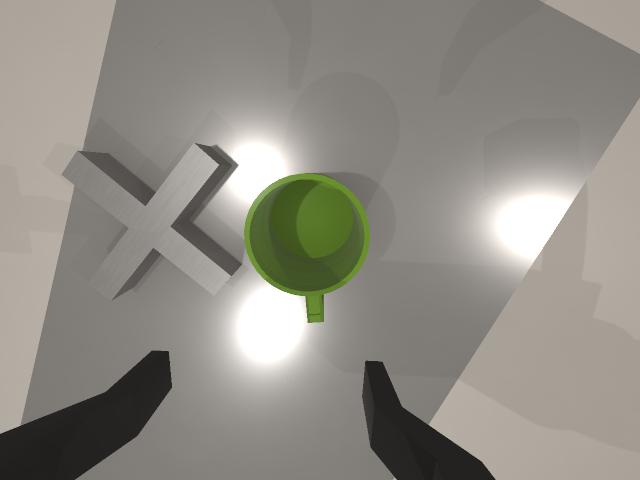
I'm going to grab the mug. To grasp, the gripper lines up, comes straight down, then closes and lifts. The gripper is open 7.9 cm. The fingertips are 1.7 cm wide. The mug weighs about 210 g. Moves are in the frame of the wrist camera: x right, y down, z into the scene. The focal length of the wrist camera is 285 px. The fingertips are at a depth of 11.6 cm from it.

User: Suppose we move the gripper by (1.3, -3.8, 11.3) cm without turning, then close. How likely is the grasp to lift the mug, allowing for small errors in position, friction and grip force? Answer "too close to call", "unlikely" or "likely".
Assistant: too close to call
